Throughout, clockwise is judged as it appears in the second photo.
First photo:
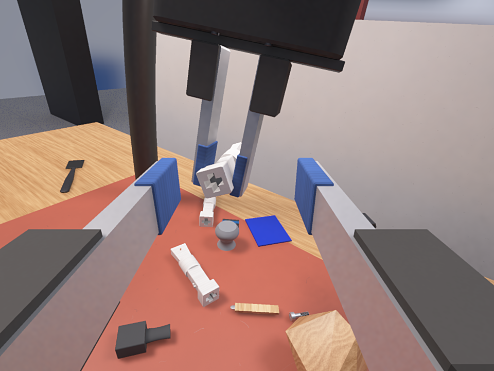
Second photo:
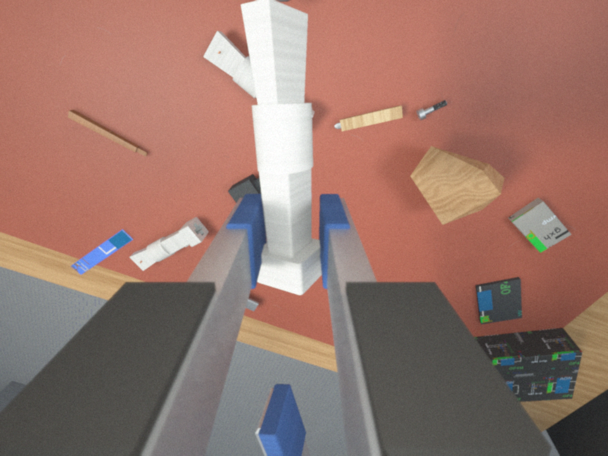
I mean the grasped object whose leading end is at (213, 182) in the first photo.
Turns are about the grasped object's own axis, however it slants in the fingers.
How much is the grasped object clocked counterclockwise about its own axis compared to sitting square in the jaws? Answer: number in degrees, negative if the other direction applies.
-30

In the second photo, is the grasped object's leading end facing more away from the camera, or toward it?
away
